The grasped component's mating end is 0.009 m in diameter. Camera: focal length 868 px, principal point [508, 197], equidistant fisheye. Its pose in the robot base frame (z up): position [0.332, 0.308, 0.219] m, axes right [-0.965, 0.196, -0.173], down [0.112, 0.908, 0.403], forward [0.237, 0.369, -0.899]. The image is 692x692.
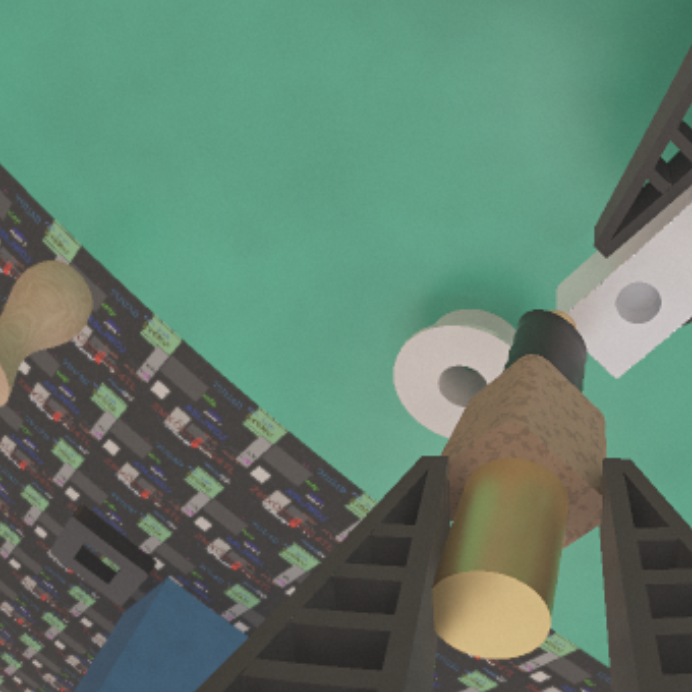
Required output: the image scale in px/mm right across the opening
4.8
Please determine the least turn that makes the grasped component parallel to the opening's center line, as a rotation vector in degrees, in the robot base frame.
[-1, -4, -1]
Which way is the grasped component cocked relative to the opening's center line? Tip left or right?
Right
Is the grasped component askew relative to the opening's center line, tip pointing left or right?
Right
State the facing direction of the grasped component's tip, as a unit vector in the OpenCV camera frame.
[0.15, -0.29, 0.95]
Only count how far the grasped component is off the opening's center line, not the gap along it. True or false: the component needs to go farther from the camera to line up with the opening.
False
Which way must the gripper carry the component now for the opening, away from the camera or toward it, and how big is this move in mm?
Toward the camera, 4 mm.
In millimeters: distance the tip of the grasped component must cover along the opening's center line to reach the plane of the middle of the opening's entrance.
1 mm
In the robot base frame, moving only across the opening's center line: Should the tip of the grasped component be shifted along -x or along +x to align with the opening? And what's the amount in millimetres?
18 mm -x
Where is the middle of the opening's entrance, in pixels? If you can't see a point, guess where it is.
[638, 303]
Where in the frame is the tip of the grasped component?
[555, 328]
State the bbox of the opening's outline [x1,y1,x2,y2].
[615, 282, 661, 323]
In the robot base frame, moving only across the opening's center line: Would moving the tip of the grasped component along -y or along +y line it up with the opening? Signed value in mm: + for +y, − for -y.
-3
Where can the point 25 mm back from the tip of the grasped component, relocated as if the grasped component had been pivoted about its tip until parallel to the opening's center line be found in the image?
[553, 387]
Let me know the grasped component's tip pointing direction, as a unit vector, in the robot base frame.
[0.05, 0.12, -0.99]
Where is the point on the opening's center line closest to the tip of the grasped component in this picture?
[638, 304]
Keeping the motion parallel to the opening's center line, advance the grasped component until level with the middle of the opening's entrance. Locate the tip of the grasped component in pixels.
[555, 327]
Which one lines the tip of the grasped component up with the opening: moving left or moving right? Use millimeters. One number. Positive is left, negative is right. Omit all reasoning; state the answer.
-18
